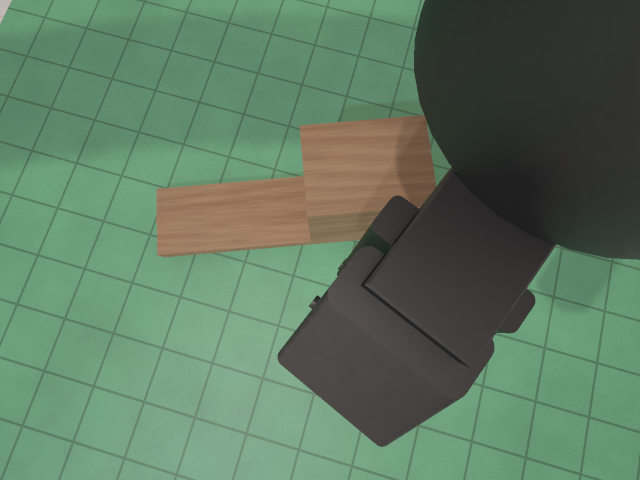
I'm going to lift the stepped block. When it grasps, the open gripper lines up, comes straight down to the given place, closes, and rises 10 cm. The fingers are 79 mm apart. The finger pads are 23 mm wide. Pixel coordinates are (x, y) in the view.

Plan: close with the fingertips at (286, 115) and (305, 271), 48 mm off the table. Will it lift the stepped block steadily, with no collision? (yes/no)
yes
